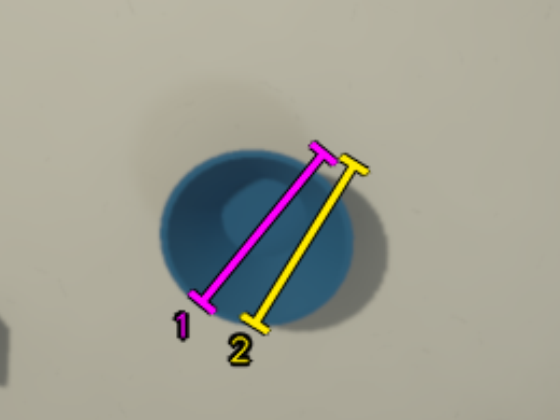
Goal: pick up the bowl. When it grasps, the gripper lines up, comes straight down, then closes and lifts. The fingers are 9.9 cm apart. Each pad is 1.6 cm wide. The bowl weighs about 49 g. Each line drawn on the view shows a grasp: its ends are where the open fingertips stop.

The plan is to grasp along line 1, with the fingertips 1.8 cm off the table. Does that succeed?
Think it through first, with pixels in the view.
Open fingertips: [202, 302] and [323, 153]
Way in: clear.
The fingers overlap it by 1.5 cm from their tips.
Width at the pads: 8.8 cm
Once gripped, the pads press on it head-on.
Weight: about 49 g
Center of mass: [261, 227], 0.1 cm horizontally from the middle of where it's gripped
The pads can hold that.
Answer: Yes.
